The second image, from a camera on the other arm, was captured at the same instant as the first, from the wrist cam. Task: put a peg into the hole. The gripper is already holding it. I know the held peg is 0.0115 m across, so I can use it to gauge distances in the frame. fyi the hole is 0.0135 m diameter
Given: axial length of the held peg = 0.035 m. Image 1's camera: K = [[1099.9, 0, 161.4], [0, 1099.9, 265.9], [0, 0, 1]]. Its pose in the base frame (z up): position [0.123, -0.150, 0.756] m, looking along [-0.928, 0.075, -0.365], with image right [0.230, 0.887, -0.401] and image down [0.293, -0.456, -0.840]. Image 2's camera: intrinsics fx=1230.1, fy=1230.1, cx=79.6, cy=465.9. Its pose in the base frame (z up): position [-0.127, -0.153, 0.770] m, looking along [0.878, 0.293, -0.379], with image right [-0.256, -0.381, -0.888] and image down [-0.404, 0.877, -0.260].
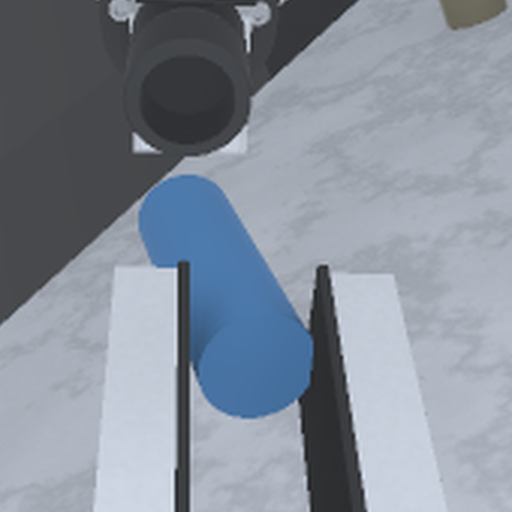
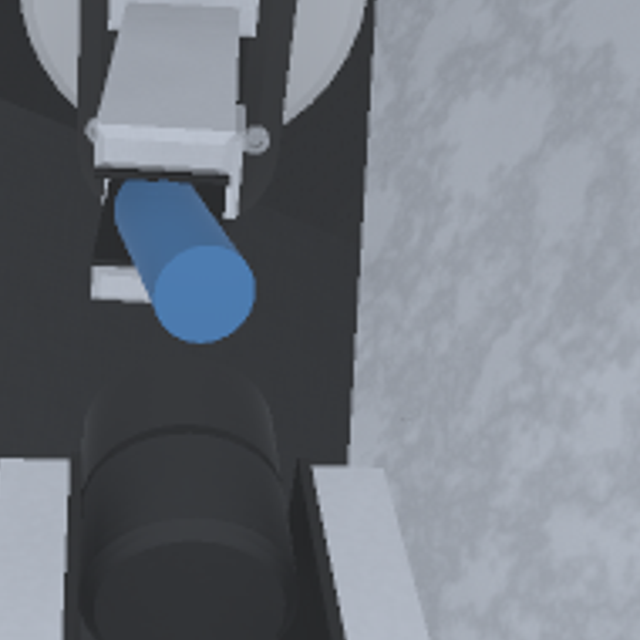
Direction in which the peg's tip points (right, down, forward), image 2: [0.10, 0.46, -0.88]
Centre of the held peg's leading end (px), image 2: (204, 295)
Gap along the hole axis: 25.0 mm
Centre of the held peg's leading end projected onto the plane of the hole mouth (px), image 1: (185, 127)
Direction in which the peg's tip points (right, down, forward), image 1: [-0.18, -0.44, 0.88]
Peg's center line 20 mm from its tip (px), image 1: (222, 294)
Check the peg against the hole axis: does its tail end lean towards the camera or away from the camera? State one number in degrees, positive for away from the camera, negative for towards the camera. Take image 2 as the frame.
10
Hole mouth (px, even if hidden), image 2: (177, 431)
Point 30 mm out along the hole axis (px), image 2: (166, 272)
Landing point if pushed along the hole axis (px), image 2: (219, 430)
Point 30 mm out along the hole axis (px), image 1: (186, 211)
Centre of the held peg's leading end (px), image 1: (184, 218)
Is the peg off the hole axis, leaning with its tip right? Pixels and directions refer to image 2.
Yes
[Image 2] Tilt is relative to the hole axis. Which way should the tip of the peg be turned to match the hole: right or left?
Left
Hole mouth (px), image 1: (187, 100)
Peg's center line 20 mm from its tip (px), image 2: (173, 241)
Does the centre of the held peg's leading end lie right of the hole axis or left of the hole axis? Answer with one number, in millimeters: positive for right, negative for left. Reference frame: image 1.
-0.3
